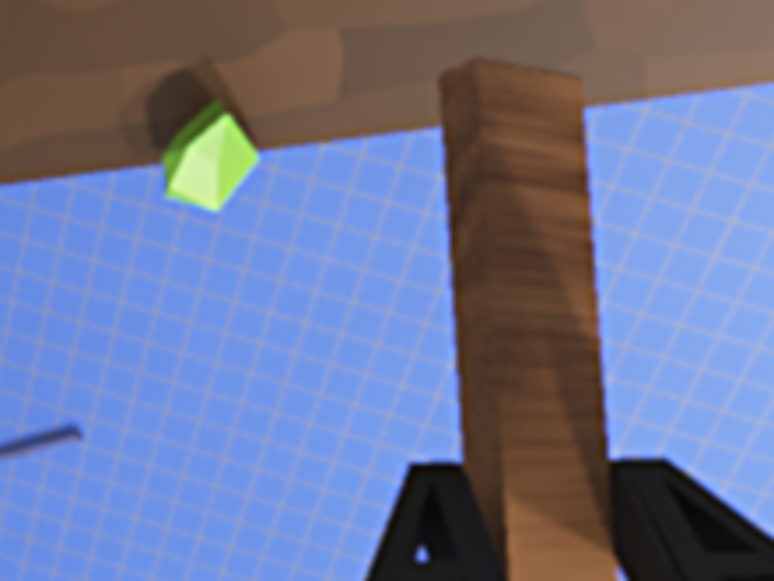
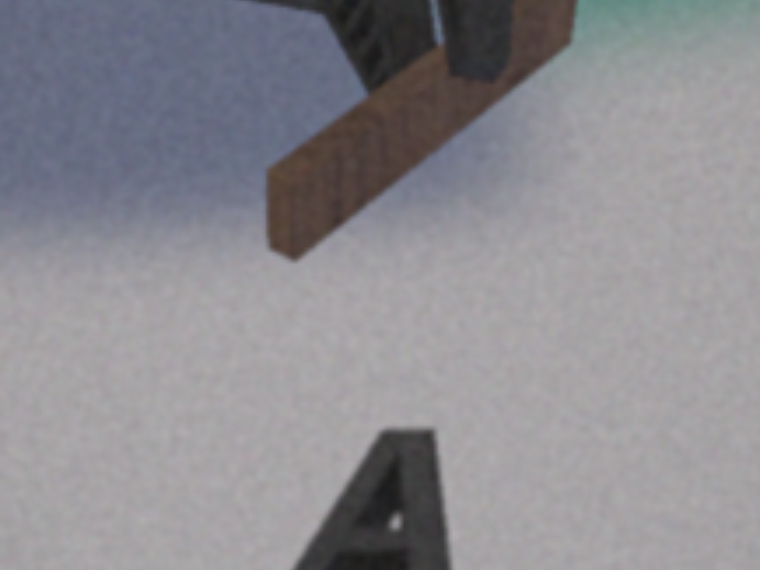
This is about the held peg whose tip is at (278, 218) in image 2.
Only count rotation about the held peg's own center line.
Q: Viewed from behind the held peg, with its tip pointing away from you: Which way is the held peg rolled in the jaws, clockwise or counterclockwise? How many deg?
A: clockwise, 29 degrees

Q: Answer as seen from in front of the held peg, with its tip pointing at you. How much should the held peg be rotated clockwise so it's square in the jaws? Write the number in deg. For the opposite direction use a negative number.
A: 29

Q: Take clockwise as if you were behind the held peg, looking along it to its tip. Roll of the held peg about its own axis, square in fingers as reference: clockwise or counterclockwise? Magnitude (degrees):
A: clockwise, 29 degrees
